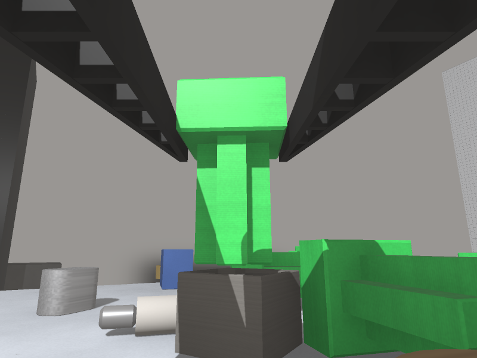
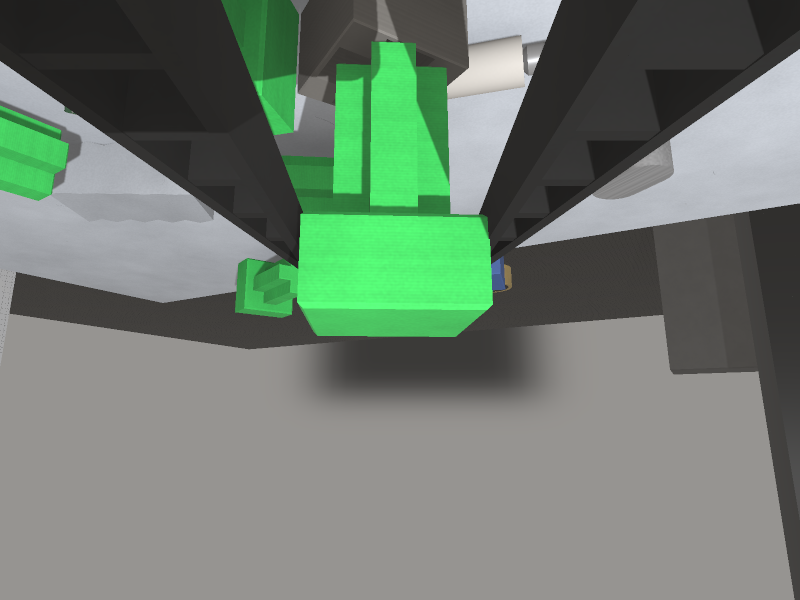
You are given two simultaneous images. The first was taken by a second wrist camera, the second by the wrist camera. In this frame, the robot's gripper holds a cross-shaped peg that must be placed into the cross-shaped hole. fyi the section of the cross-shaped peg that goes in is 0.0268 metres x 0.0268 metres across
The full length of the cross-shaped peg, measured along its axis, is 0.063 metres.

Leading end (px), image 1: (233, 263)
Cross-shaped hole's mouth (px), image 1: (241, 270)
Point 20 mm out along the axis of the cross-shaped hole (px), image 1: (241, 217)
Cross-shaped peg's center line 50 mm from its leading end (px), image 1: (233, 132)
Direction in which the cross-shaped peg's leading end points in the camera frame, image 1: [0.00, 0.97, -0.23]
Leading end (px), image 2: (390, 76)
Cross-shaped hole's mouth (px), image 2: (380, 82)
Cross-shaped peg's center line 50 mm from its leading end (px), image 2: (390, 267)
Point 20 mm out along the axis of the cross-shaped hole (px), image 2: (379, 150)
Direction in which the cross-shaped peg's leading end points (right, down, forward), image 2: [0.00, -0.97, 0.23]
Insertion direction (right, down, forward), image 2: [0.00, -0.97, 0.23]
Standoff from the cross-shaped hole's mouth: 0.0029 m
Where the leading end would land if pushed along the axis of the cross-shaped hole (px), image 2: (390, 66)
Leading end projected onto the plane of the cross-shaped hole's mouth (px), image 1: (233, 272)
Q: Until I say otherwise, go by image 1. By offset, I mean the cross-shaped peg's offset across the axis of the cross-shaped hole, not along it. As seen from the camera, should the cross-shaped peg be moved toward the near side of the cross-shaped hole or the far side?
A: far
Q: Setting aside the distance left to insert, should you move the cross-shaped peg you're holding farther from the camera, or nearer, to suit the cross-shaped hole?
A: Farther
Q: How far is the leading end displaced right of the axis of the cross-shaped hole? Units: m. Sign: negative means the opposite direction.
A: -0.0028
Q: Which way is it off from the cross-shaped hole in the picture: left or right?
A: Left
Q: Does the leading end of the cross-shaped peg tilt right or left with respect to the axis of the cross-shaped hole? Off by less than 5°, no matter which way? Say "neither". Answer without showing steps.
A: neither
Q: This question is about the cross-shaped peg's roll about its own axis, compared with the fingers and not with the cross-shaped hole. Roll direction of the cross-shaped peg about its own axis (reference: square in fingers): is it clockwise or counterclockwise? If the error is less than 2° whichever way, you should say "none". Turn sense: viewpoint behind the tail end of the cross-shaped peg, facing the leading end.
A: Clockwise
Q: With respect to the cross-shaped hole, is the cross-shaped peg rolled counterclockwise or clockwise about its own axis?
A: Counterclockwise
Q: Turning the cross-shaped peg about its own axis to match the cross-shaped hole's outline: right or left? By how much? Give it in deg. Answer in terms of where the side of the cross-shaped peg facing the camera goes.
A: Left, 28°
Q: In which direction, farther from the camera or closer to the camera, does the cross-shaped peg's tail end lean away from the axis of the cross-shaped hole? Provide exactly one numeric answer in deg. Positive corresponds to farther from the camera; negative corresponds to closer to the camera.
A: 0
